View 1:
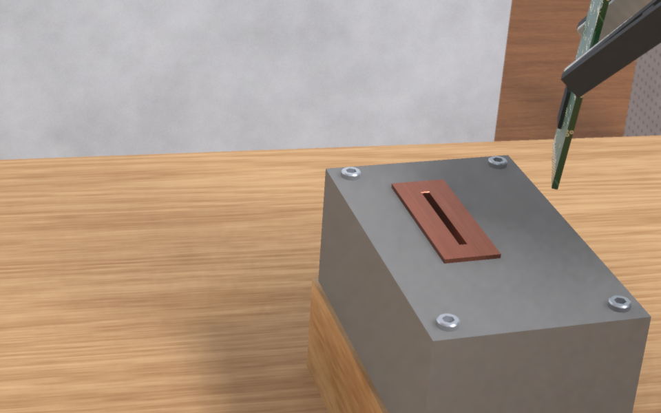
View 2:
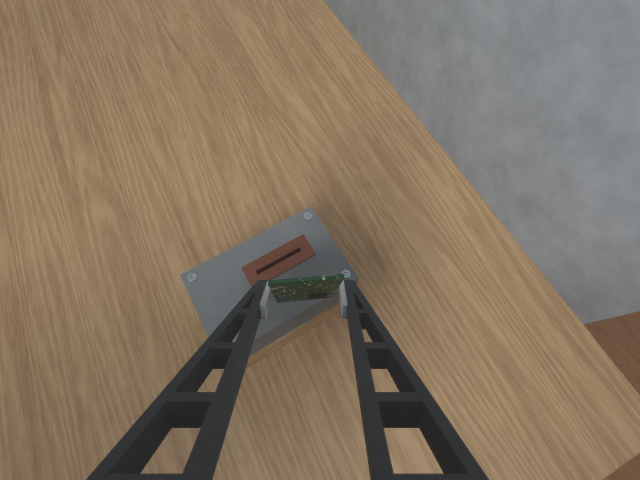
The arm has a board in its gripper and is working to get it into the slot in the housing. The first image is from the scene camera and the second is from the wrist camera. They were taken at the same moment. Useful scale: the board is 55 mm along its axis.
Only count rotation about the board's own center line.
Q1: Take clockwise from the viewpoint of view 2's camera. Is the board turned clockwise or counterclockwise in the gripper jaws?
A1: counterclockwise

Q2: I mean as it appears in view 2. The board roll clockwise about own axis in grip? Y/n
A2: no

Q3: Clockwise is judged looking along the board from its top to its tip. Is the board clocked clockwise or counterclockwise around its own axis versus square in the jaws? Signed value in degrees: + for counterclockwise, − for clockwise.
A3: 6

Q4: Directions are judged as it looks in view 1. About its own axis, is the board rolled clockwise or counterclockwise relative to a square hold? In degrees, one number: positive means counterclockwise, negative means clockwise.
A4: 6
